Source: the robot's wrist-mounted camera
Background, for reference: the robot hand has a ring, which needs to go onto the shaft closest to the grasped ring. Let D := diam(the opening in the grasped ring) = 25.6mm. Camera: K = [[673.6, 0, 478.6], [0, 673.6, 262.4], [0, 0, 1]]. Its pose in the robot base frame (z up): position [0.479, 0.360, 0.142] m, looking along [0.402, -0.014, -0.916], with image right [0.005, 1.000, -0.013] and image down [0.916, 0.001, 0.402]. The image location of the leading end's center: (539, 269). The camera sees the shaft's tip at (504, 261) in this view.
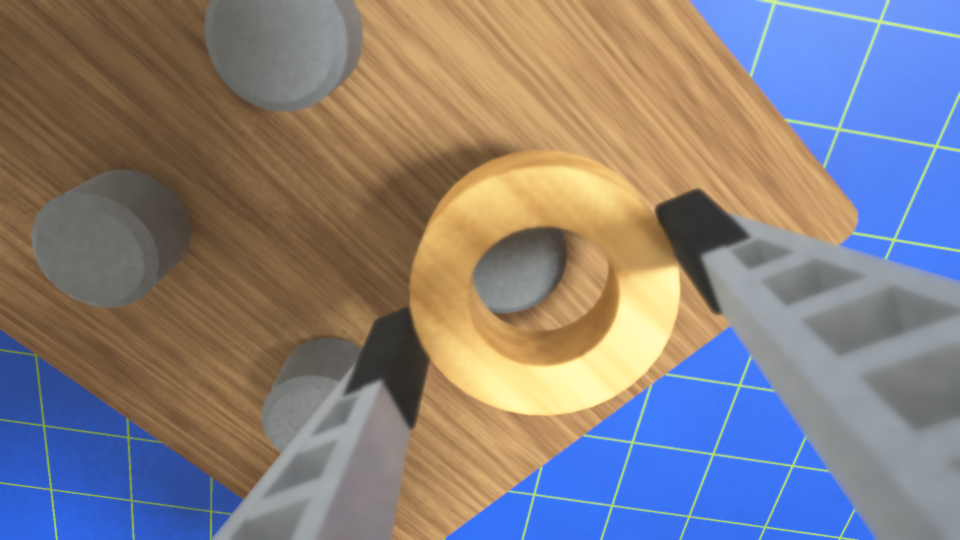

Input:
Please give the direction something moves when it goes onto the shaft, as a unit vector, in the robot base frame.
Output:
[0.00, 0.00, -1.00]

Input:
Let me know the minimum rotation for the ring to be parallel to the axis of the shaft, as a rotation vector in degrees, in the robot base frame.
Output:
[-2, 4, 0]

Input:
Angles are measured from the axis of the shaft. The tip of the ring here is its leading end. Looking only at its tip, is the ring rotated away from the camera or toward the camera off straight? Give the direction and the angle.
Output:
Away from the camera, 4°

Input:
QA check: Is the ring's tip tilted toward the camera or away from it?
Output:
The tip is tilted 4° away from the camera.

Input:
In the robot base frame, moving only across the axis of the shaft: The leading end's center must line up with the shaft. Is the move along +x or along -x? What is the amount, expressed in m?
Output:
0.000 m

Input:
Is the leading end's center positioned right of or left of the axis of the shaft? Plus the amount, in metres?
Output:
Right, 0.007 m

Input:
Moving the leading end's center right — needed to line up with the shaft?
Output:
No
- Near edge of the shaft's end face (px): (498, 211)
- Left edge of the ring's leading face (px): (421, 281)
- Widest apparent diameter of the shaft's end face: 106 px
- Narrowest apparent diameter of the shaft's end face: 97 px
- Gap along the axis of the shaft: 0.005 m
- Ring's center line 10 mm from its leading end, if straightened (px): (543, 293)
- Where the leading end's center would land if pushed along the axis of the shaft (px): (538, 259)
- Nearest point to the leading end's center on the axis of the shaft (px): (505, 271)
